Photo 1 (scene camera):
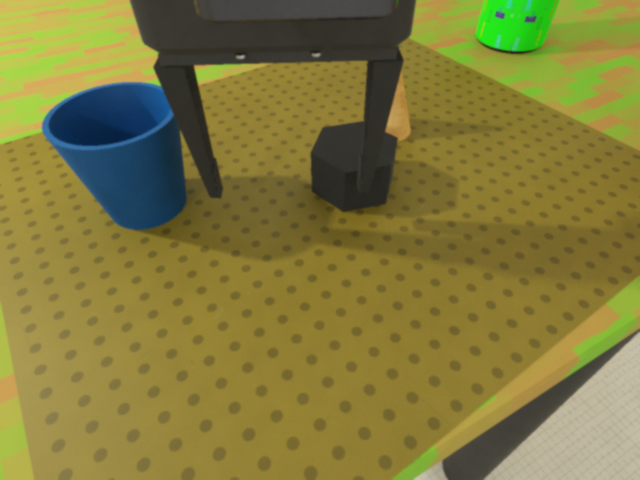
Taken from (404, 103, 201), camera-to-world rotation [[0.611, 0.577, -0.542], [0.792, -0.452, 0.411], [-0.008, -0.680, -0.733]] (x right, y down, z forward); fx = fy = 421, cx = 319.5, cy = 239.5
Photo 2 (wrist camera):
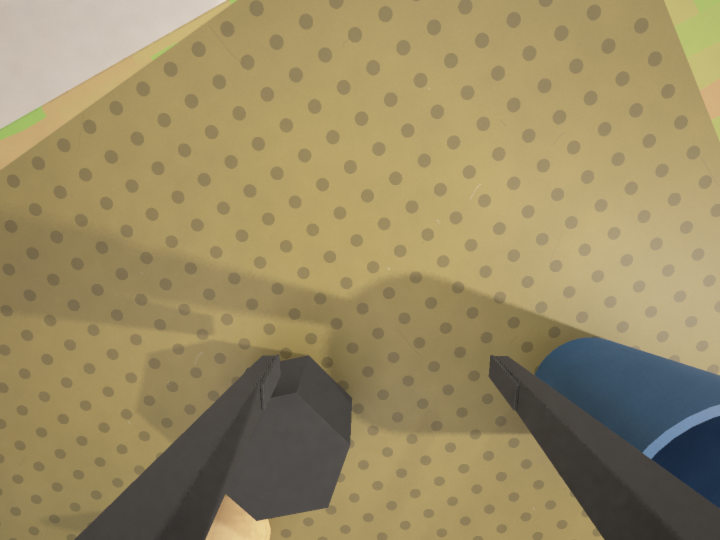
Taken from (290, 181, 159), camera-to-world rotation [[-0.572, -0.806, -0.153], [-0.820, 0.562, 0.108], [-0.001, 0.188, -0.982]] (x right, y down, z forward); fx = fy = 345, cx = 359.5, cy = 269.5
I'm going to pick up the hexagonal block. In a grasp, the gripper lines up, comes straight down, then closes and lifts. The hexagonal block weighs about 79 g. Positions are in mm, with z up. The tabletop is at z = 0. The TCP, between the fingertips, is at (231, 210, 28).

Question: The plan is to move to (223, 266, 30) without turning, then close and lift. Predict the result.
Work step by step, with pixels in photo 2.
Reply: Open fingertips: (185, 452) and (387, 453)
Their height above the table: 30 mm
Way in: clear.
The fingers overlap it by 4 mm from their tips.
Width at the pads: 58 mm
Once gripped, the pads press on it about 15° from head-on.
Weight: about 79 g
Center of mass: (284, 432), 1 mm horizontally from the middle of where it's gripped
The pads can hold that.
Answer: It's held firmly, and lifts cleanly.

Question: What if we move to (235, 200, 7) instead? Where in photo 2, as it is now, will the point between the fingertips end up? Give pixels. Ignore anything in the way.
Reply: (395, 327)

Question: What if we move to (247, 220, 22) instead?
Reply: (342, 342)
